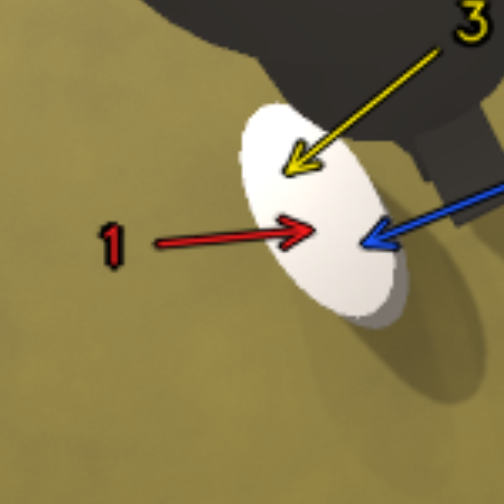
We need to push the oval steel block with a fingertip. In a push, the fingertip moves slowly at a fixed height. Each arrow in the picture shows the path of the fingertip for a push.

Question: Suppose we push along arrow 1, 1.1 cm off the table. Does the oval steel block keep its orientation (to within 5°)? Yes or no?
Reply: Yes
